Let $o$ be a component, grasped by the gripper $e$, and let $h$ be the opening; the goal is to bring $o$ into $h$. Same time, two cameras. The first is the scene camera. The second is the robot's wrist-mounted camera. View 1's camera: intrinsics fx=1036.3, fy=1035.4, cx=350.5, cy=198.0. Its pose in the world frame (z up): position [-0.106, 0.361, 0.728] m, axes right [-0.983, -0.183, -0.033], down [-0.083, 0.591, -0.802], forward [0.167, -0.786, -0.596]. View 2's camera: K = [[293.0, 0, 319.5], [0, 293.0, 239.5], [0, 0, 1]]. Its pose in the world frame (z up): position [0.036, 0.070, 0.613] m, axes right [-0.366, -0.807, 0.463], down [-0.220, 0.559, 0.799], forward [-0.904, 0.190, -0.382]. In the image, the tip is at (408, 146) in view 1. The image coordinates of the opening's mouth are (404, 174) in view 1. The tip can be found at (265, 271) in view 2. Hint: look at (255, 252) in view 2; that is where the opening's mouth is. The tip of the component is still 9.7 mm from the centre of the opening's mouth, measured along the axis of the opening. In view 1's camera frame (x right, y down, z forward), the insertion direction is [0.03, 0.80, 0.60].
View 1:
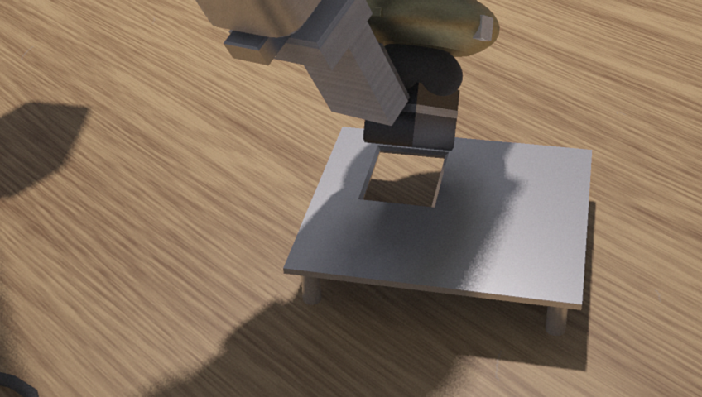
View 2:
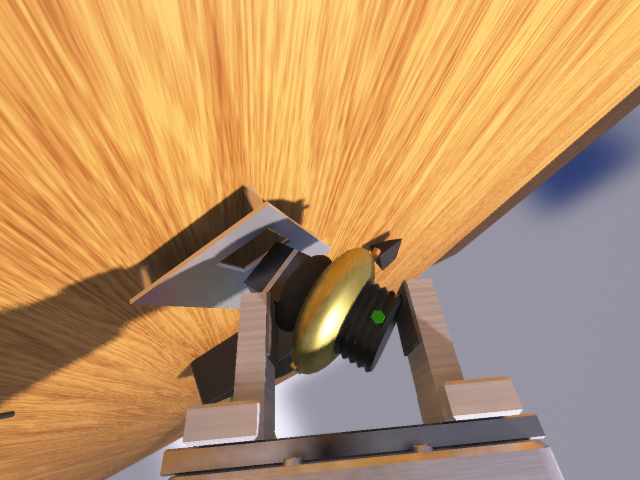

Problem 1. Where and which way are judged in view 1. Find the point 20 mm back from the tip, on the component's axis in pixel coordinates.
(415, 75)

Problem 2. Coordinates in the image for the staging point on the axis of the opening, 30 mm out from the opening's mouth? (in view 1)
(404, 84)

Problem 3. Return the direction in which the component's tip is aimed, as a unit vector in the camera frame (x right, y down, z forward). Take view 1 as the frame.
[-0.10, 0.99, 0.06]

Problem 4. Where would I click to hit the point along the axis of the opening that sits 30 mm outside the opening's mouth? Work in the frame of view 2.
(284, 313)

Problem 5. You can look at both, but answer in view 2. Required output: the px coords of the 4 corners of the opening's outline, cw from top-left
(218, 264), (267, 229), (288, 241), (245, 271)

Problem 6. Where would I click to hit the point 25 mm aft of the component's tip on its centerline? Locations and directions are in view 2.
(314, 296)

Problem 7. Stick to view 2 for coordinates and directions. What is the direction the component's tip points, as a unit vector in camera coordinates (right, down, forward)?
[-0.84, -0.36, 0.40]

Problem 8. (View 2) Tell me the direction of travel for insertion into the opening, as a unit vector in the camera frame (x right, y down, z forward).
[-0.46, -0.80, 0.38]

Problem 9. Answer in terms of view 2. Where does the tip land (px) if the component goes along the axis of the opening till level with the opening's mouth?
(257, 252)

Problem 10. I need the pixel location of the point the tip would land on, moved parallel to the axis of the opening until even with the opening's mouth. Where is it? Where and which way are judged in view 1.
(408, 175)

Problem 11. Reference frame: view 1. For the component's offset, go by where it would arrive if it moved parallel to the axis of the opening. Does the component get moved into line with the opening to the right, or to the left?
left

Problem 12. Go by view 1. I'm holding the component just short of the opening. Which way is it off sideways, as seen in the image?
Right.

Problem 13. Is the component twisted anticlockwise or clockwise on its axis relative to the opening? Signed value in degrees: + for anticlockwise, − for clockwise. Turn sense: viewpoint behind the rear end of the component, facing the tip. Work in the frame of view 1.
-23.8

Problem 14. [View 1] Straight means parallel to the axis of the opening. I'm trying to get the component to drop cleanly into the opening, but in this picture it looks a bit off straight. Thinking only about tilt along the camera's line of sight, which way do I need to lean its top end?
Toward the camera

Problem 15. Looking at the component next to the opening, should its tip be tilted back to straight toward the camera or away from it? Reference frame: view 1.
Its tip should be tilted back away from the camera.

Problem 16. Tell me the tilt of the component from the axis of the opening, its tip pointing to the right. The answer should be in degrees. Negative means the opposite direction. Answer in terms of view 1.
-5.9

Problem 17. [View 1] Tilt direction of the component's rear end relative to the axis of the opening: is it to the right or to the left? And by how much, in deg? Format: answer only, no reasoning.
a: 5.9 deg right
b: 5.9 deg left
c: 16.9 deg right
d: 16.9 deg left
a

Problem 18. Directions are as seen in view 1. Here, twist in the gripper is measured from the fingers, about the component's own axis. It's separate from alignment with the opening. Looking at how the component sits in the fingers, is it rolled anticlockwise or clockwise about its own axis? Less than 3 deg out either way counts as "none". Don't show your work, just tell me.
Anticlockwise

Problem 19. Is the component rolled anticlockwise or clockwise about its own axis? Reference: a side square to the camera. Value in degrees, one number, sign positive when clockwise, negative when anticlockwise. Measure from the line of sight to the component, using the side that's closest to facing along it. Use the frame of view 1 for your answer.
32.0
